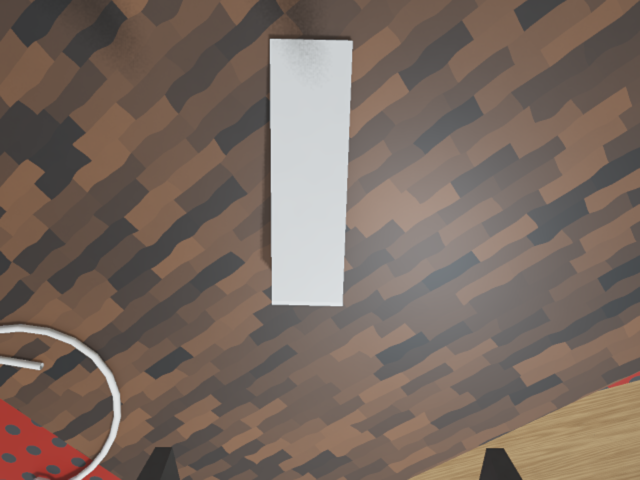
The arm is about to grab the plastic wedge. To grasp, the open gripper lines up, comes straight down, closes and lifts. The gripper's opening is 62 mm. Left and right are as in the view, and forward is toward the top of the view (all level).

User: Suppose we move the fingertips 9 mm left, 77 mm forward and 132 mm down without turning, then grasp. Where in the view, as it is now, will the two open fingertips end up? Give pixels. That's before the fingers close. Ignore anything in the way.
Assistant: (228, 39) and (384, 37)

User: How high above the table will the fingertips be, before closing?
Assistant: 6 mm

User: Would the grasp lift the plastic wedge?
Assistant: No.
